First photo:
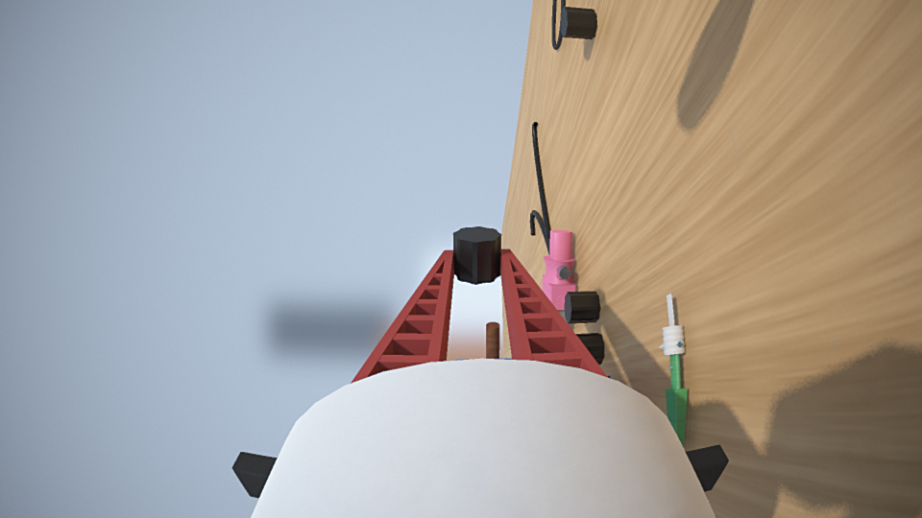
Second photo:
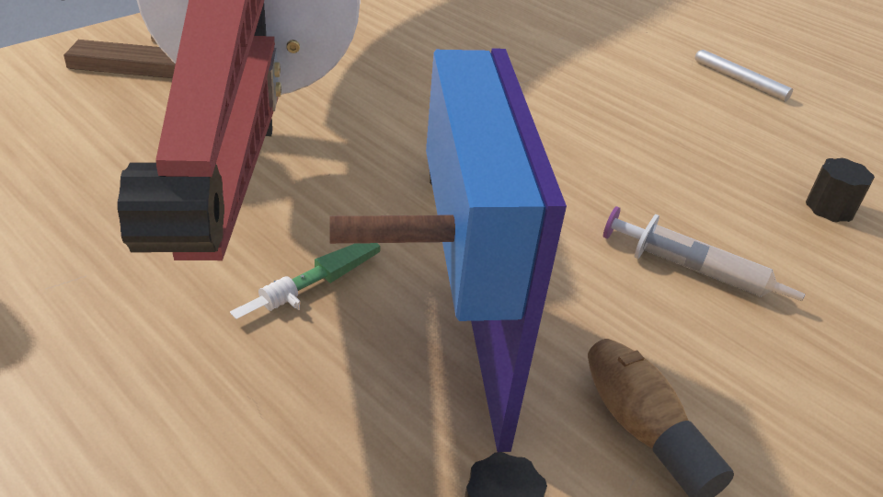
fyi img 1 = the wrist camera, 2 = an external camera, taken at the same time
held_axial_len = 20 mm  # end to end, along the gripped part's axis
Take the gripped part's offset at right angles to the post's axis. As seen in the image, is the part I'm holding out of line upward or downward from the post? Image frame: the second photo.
upward

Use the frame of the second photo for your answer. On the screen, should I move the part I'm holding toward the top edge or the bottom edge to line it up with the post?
bottom

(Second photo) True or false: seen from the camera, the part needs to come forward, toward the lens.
False

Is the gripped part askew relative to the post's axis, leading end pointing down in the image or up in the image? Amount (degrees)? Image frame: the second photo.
0°

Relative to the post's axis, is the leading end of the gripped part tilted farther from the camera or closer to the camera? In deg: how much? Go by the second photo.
2° closer

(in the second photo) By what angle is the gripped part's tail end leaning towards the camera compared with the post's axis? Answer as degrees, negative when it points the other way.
-2
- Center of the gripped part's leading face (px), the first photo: (477, 274)
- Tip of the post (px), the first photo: (493, 325)
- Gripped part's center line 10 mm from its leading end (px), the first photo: (477, 254)
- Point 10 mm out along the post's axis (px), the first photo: (493, 307)
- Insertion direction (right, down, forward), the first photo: [0.03, 0.93, 0.36]
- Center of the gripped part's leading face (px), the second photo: (216, 207)
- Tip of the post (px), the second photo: (329, 229)
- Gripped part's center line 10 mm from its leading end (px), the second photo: (174, 207)
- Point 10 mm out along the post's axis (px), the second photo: (289, 230)
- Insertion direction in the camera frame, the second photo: [0.99, -0.01, 0.14]
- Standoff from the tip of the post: 26.9 mm
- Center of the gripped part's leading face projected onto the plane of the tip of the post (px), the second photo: (329, 206)
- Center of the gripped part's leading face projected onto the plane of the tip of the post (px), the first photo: (477, 325)

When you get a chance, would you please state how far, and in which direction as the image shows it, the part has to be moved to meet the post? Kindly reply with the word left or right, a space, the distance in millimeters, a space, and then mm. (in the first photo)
right 7.4 mm

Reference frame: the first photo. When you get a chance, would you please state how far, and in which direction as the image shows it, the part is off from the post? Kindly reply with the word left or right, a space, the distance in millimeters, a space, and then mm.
left 7.4 mm
